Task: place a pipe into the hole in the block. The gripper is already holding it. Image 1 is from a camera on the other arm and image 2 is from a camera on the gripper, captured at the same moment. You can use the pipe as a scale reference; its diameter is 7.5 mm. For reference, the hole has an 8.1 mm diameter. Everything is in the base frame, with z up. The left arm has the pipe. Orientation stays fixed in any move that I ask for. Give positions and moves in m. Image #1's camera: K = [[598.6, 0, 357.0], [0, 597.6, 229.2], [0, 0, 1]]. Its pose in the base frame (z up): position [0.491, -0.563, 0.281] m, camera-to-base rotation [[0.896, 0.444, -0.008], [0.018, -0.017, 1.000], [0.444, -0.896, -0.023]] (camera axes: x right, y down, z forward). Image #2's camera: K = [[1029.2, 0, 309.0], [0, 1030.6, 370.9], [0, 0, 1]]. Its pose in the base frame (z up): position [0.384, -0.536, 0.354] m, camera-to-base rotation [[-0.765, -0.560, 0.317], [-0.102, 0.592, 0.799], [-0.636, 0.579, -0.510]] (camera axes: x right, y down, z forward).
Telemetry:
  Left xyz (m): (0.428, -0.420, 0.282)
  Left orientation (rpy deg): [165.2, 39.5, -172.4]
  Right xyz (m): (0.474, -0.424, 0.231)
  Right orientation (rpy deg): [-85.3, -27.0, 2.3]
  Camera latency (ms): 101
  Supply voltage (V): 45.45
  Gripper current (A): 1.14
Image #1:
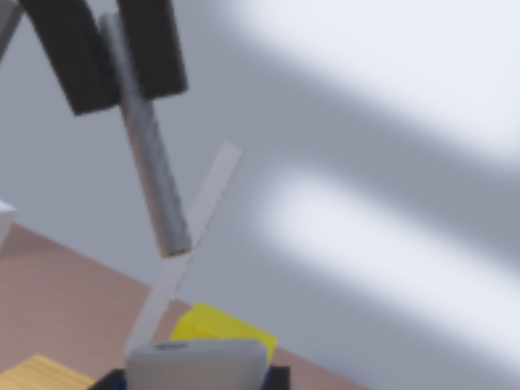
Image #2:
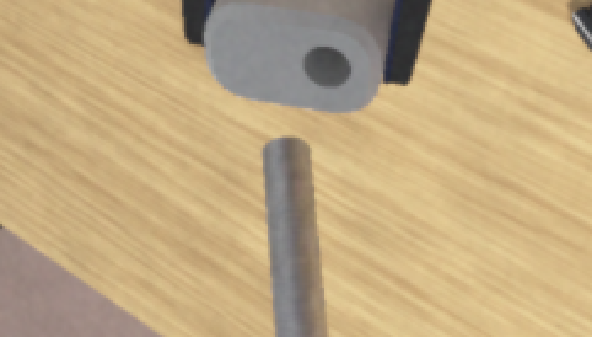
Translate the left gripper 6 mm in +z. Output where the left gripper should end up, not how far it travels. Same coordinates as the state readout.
(0.428, -0.420, 0.288)
